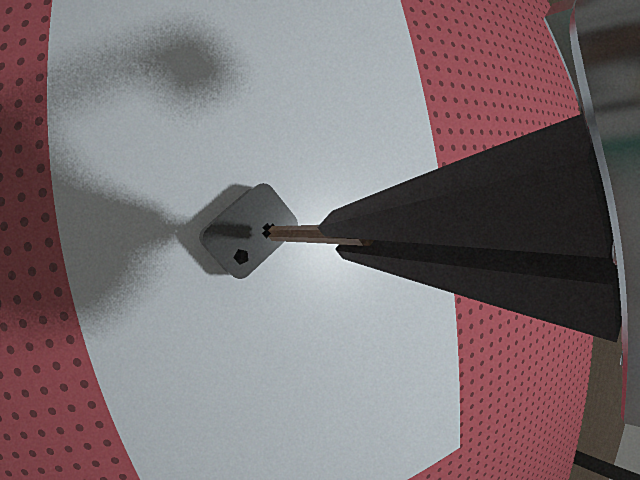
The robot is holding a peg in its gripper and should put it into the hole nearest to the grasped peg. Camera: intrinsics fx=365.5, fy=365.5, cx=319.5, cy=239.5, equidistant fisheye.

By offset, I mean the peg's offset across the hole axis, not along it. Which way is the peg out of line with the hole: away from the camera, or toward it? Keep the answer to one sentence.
It is out of line toward the camera.

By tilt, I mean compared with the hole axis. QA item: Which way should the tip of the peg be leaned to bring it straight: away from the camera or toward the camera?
The tip should be leaned 8° away from the camera.

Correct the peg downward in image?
No
